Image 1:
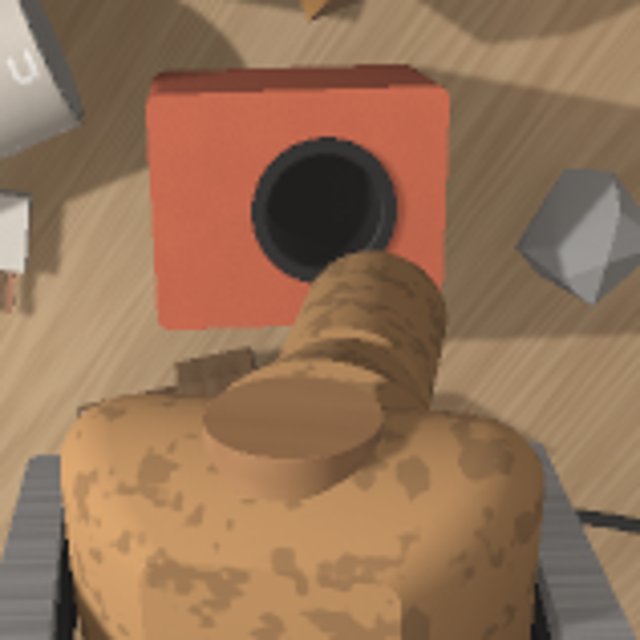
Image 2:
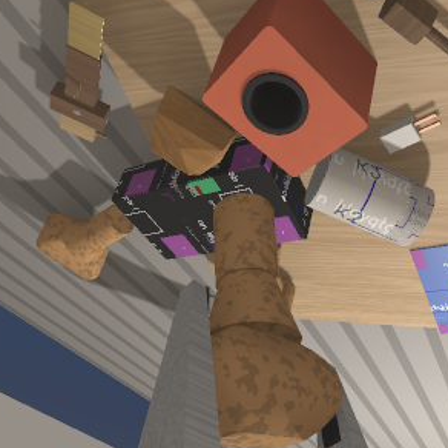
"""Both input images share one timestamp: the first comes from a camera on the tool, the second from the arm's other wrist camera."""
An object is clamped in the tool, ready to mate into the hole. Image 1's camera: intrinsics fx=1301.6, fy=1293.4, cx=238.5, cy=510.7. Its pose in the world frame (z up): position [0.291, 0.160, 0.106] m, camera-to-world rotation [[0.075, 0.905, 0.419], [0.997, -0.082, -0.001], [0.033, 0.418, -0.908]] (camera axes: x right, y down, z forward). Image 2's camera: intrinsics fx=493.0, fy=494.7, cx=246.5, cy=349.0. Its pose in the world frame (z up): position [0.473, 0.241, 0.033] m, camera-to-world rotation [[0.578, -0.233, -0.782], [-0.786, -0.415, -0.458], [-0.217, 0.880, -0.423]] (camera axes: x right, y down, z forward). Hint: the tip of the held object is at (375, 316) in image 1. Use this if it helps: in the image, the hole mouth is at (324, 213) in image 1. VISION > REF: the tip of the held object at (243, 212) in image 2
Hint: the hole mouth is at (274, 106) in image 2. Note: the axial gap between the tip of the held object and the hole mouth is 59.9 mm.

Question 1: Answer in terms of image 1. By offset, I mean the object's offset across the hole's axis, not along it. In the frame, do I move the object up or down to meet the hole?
up
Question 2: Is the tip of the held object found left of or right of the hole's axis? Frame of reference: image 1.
Right
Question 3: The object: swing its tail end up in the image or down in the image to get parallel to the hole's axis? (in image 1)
Up
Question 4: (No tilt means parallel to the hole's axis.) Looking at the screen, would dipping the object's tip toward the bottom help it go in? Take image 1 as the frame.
Yes
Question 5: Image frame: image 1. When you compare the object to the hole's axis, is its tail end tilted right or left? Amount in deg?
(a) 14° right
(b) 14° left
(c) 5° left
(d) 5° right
b
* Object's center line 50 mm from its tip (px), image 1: (320, 482)
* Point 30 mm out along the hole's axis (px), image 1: (341, 249)
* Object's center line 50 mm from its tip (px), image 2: (251, 343)
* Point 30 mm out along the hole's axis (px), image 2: (259, 159)
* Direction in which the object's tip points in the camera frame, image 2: [-0.06, -0.93, 0.37]
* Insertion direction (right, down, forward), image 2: [0.22, -0.88, 0.42]
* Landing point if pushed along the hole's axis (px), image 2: (275, 98)
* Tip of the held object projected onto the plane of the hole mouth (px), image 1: (335, 229)
